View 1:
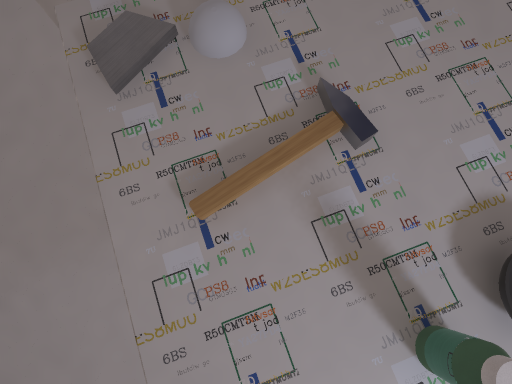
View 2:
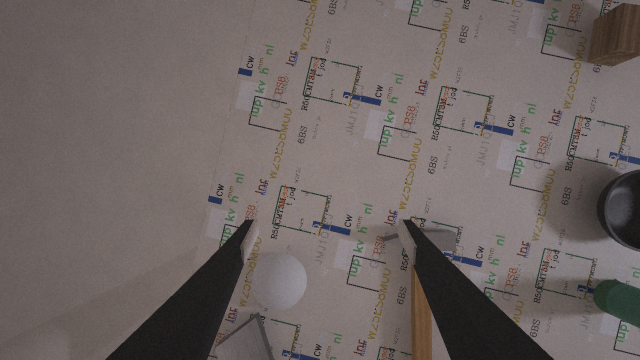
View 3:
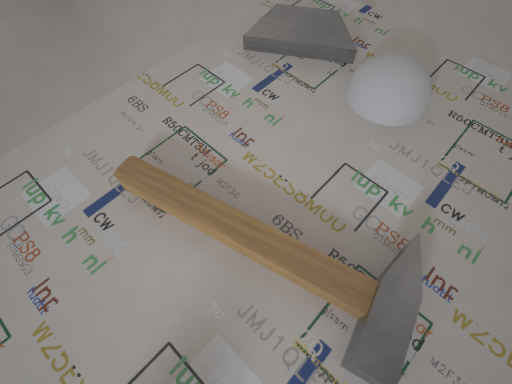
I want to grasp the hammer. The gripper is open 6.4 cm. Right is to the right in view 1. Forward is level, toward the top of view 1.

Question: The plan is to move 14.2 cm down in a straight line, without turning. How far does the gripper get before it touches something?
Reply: All the way
